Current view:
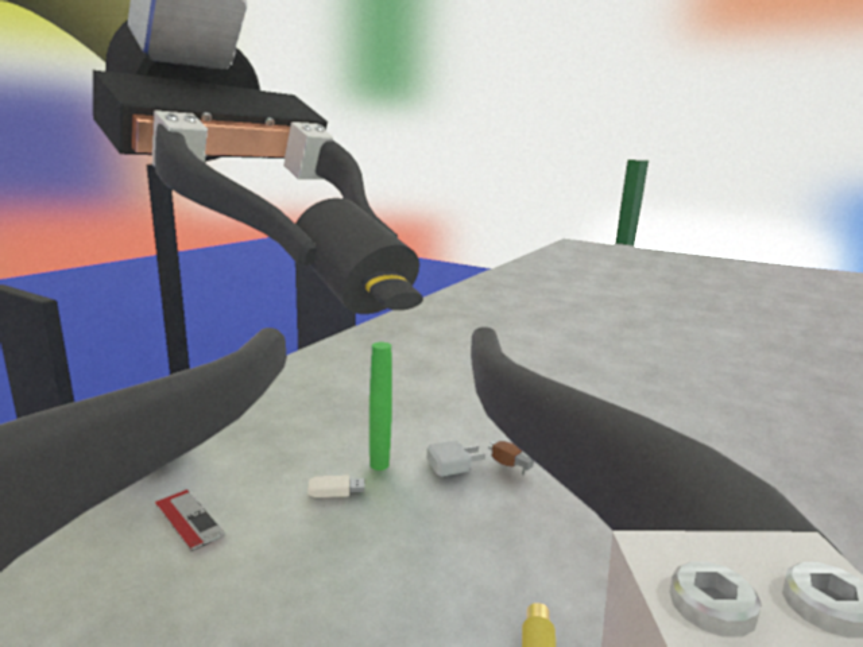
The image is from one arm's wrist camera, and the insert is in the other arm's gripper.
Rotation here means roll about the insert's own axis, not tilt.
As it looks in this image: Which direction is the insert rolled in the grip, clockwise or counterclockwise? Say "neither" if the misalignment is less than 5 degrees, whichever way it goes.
Clockwise
